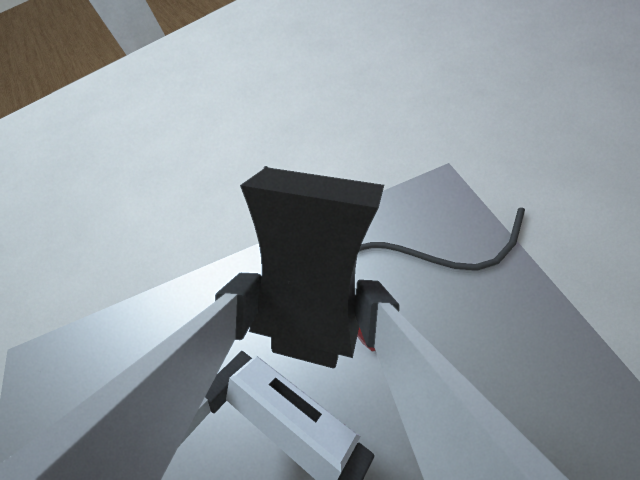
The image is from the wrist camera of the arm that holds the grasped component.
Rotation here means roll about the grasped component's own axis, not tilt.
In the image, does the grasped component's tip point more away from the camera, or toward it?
Away
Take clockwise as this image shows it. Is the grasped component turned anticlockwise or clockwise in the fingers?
Clockwise
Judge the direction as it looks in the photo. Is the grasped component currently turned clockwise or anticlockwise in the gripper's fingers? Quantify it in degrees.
14° clockwise
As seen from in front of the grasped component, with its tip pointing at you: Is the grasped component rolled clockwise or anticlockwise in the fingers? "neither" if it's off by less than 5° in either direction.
Anticlockwise
